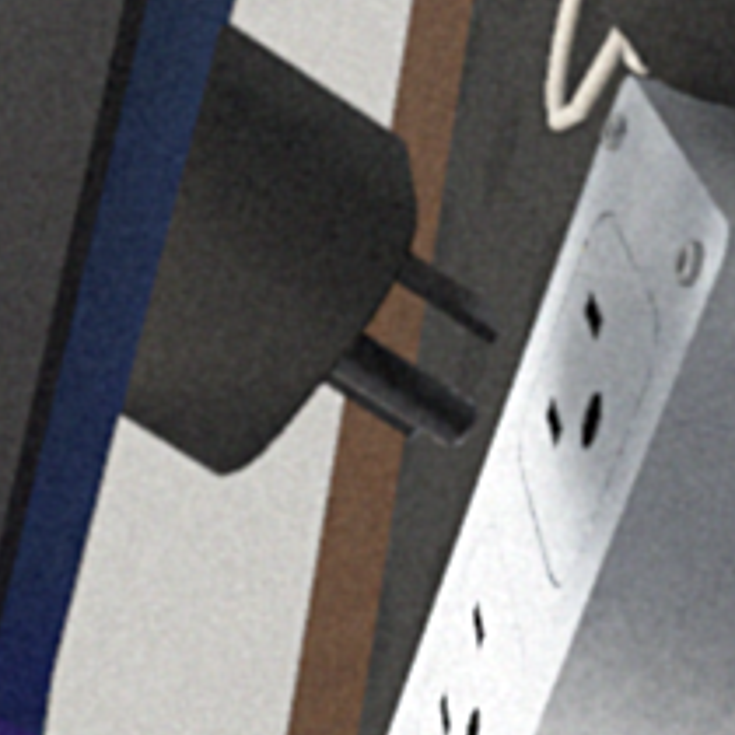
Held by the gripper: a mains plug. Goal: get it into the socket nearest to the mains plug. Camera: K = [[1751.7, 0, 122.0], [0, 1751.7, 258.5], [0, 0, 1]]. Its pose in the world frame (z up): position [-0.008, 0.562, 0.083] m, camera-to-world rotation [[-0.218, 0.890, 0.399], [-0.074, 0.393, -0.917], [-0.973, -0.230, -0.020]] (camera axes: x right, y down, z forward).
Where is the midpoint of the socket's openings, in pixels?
(581, 392)

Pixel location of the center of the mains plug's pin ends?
(459, 398)

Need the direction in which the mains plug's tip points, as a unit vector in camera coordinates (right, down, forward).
[0.83, 0.54, 0.14]

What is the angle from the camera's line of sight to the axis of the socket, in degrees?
74

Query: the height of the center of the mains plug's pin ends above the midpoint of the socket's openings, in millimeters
13.7

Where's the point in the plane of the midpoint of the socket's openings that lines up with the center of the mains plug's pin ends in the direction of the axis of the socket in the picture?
(597, 431)

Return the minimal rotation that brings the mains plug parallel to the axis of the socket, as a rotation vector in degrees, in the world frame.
[-1, 21, 0]

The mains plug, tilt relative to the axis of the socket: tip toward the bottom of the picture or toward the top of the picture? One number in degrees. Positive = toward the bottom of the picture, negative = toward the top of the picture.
19

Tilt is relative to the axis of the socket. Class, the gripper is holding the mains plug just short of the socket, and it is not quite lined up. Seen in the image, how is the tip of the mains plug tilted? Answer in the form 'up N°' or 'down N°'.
down 19°

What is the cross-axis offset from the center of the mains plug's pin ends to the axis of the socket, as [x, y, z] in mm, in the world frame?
[0.4, -8.7, 0.0]

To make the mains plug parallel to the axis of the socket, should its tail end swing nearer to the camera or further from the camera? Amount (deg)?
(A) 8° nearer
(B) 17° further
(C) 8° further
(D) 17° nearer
C

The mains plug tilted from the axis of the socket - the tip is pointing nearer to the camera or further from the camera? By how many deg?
8° further

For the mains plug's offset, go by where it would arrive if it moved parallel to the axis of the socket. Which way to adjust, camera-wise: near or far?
Far.

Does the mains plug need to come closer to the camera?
No.

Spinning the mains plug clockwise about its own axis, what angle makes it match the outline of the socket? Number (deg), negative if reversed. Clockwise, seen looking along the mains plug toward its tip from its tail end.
0

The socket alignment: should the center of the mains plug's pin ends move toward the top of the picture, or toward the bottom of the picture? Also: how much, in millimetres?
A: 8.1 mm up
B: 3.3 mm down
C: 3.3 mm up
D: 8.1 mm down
C

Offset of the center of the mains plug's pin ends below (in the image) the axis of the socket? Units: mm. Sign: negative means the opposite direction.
3.3

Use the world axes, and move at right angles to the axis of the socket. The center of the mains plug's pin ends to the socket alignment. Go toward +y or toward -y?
-y
